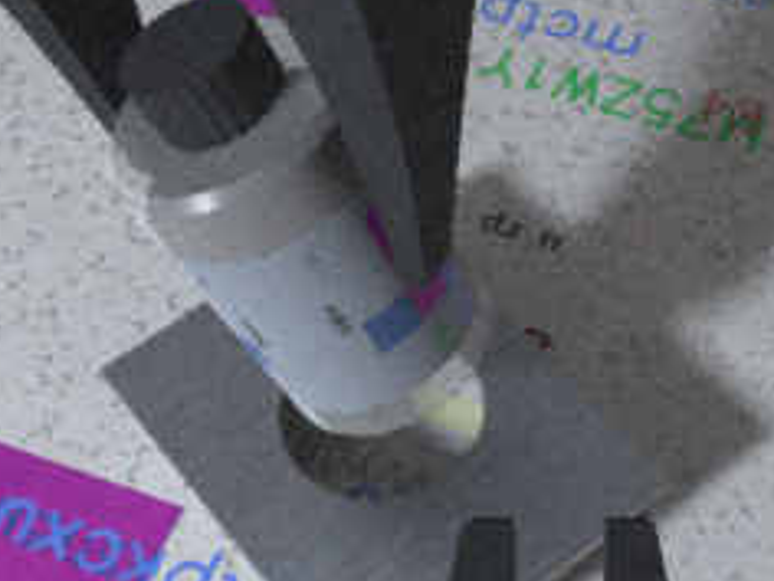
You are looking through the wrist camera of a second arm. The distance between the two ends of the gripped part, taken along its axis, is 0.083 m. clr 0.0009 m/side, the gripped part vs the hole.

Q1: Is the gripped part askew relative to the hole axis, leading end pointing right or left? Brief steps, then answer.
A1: Leading end at (392,348)
50 mm back along its center line: (281,187)
If it were straight, that would be at (353,198)
The difference has a component of 66.4 px left
At about 5.46 px/mm, that's 66.4 / 5.46 = 12.2 mm
Its top leans asin(12.2 / 50) = 14° that way, so its leading end points right
Answer: right
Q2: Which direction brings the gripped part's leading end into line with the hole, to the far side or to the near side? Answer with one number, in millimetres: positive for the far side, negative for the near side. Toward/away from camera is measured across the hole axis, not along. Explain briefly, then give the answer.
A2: Leading end at (392,348), hole at (381,408)
Gap along the axis ≈ 29.5 mm
Pushed straight in, it lands at (410,414)
Its miss has a component of 13.1 px to the near side
Scale that way ≈ 3.54 px/mm
Offset = 13.1 / 3.54 = 3.7 mm
Answer: +3.7
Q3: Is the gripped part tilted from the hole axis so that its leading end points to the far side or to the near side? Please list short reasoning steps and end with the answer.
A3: Leading end at (392,348)
50 mm back along its center line: (281,187)
If it were straight, that would be at (353,198)
The difference has a component of 37.2 px to the far side
At about 4.24 px/mm, that's 37.2 / 4.24 = 8.8 mm
Its top leans asin(8.8 / 50) = 10° that way, so its leading end points to the near side
Answer: near side
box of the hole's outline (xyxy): [279, 322, 484, 501]
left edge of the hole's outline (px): (281,435)
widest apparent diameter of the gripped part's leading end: 200 px
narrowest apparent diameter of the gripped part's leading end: 141 px
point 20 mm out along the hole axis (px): (368,365)
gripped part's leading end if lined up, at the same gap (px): (361,342)
